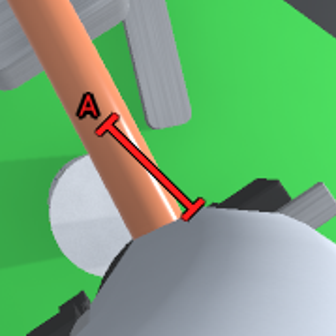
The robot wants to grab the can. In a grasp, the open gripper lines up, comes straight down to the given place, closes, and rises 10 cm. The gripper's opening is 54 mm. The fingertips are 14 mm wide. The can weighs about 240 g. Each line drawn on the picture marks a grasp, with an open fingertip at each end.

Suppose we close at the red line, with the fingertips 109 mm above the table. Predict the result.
It slips out as the fingers close.
